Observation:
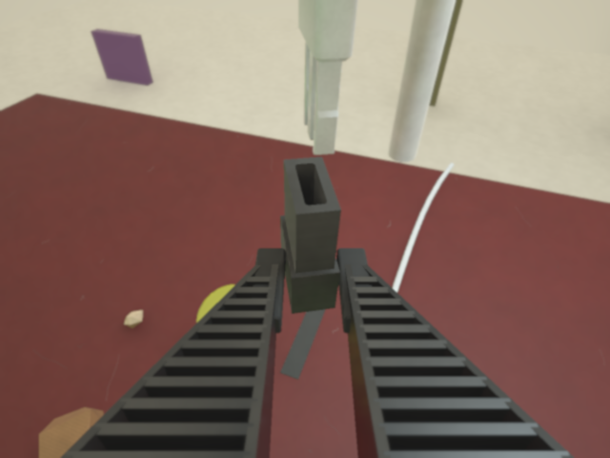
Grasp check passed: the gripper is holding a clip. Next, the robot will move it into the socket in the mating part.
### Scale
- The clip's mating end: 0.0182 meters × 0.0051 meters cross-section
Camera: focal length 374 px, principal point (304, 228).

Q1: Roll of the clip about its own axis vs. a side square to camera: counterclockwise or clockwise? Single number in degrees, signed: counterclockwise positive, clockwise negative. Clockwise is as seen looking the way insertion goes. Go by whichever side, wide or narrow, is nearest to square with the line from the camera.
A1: 12.7
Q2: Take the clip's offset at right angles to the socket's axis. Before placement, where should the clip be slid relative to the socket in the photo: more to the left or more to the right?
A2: It should be slid more to the left.
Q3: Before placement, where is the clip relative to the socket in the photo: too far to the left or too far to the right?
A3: It's too far to the right.
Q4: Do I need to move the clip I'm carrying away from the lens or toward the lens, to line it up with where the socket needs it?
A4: I need to move it toward the lens.
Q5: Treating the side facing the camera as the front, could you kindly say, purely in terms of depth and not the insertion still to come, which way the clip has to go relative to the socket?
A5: Toward the front
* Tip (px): (318, 136)
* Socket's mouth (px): (310, 182)
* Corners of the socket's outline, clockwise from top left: (294, 164), (314, 162), (328, 203), (305, 205)
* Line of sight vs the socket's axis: 52.9°
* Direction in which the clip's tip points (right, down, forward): [-0.02, 0.72, 0.70]
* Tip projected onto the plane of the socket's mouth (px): (315, 177)
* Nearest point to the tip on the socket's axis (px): (311, 141)
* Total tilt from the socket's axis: 0.0°
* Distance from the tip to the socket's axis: 3.0 mm
